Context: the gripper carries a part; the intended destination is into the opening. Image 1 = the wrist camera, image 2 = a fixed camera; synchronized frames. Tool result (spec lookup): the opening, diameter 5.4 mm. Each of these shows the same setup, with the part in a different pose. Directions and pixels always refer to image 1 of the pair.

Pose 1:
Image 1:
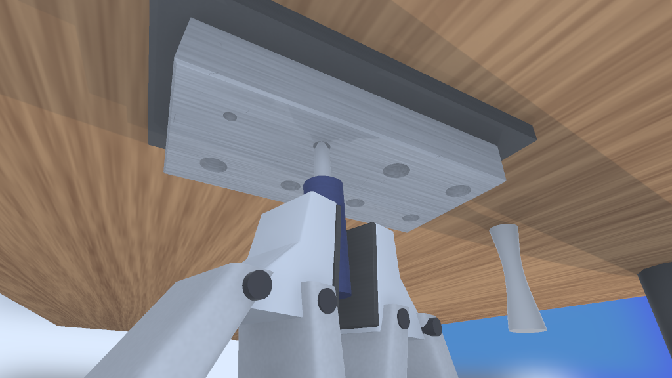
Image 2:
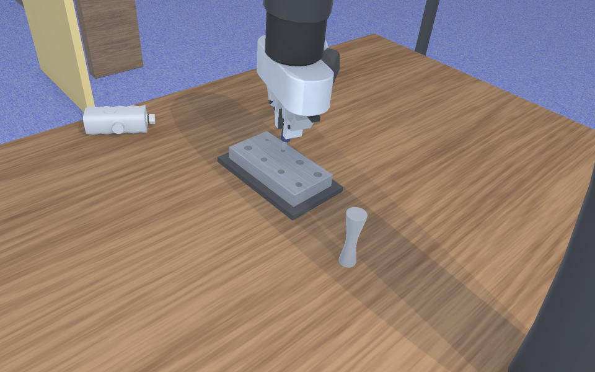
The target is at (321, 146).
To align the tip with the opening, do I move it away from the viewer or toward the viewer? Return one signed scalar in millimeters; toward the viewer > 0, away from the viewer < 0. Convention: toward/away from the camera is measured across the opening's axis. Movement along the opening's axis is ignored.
-2

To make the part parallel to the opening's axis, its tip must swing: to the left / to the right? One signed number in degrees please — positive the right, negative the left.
+5

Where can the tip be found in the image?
(321, 143)

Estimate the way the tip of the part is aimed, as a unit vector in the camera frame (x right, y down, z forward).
[-0.06, -0.87, 0.50]

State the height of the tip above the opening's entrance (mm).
0

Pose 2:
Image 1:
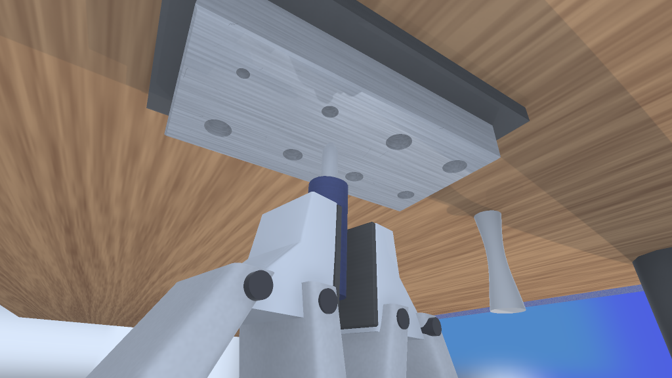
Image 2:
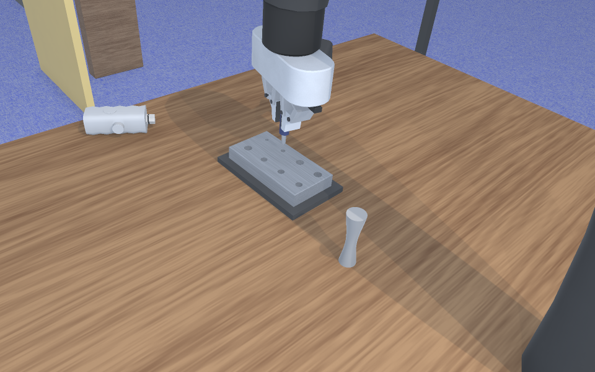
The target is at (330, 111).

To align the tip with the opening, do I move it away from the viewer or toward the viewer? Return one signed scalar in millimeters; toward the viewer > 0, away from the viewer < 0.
+3

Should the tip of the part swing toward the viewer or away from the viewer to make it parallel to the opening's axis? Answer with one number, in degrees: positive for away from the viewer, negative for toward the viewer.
0

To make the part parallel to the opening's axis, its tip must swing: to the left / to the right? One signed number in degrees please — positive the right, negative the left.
0

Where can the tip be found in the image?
(330, 144)

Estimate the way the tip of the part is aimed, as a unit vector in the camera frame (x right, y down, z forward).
[0.04, -0.87, 0.50]

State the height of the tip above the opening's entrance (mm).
11

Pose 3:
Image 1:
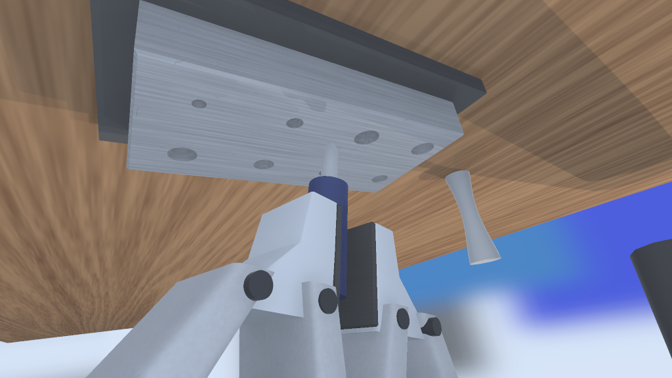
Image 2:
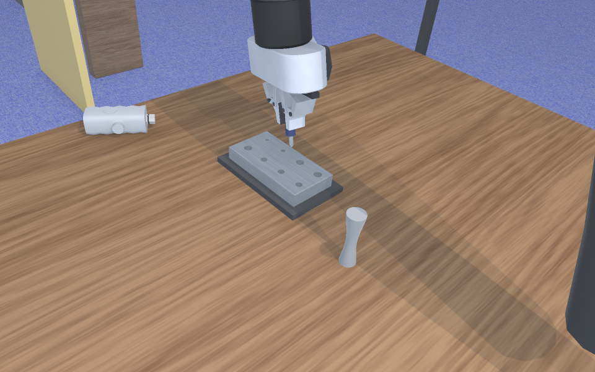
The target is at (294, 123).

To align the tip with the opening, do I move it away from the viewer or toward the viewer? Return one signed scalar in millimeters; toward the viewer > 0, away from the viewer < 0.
+1

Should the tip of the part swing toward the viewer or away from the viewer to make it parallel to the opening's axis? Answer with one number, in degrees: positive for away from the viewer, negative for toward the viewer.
-7

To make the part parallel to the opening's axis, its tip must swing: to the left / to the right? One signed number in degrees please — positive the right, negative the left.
-11

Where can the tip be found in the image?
(330, 144)

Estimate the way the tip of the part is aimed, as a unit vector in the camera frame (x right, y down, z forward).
[0.04, -0.87, 0.50]

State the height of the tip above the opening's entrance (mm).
9
